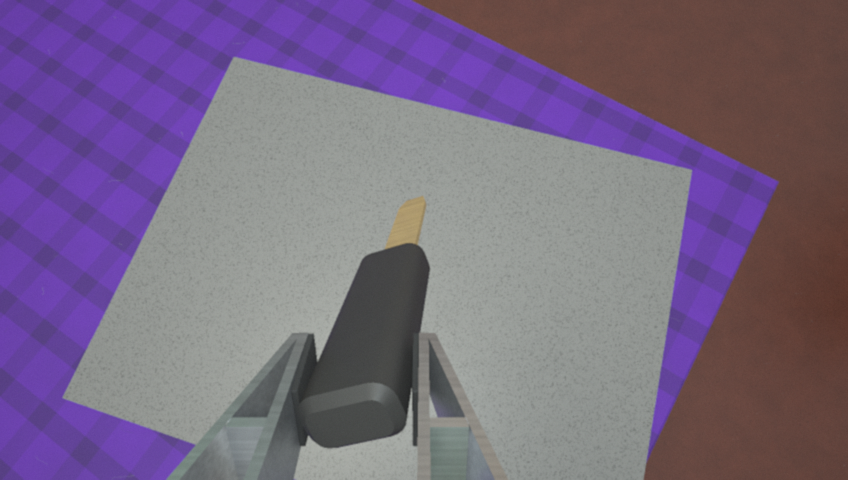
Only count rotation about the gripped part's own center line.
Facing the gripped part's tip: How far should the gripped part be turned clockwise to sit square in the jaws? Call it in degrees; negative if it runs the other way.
-20
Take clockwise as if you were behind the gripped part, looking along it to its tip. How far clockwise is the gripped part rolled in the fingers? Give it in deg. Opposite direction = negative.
-20
